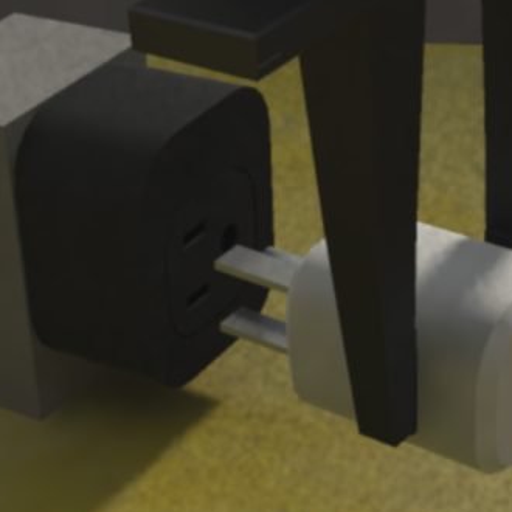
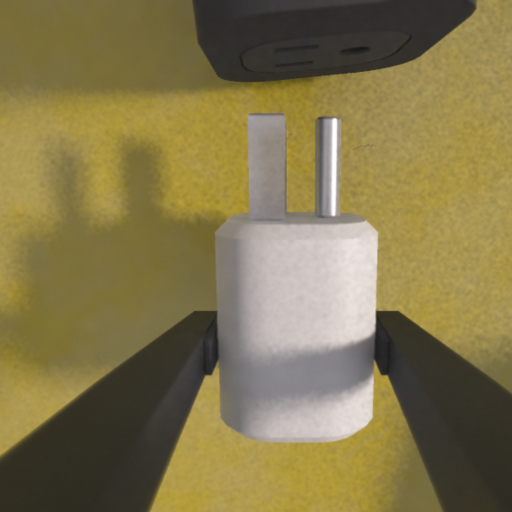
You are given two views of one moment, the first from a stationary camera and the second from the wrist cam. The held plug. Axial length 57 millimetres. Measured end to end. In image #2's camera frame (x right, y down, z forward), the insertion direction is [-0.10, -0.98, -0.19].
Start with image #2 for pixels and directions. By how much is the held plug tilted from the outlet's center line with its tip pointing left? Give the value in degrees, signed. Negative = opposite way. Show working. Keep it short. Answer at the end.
Tip at (296, 117)
50 mm back along its center line: (296, 374)
If it were straight, that would be at (321, 373)
The difference has a component of 25.2 px left
At about 4.95 px/mm, that's 25.2 / 4.95 = 5.1 mm
Its back end leans asin(5.1 / 50) = 6° that way, so its tip points right
Answer: -6

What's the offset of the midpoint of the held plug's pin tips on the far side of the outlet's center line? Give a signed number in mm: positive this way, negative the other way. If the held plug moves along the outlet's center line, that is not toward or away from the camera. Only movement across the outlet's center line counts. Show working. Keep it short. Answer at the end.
Image #2: tip at (296, 117), outlet at (322, 54)
Image #1: tip at (245, 274), outlet at (212, 252)
Let g be the gap along the axis, d the offset away from image #2's camera, and s the offset to the right in image #2
s ≈ -5.9 mm
In image #2 it looks 10.1 mm out along the axis: 0.98 g + 0.2 d + 0.01 s = 10.1
In image #1 it looks 2.1 mm across the axis (down is positive): 0.78 d - 0.63 s = 2.1
Solving: g = 10.8 mm, d = -2.1 mm
Answer: -2.1

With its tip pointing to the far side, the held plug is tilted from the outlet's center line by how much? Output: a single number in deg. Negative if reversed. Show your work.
Tip at (296, 117)
50 mm back along its center line: (296, 374)
If it were straight, that would be at (321, 373)
The difference has a component of 0.7 px to the near side
At about 1.96 px/mm, that's 0.7 / 1.96 = 0.4 mm
Its back end leans asin(0.4 / 50) = 0° that way
Answer: 0
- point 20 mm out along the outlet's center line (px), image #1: (309, 278)
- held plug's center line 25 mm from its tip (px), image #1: (364, 315)
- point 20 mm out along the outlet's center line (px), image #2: (332, 165)
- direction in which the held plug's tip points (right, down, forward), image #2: [0.00, -0.98, -0.19]
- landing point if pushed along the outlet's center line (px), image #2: (290, 55)
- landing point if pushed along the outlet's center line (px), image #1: (194, 260)
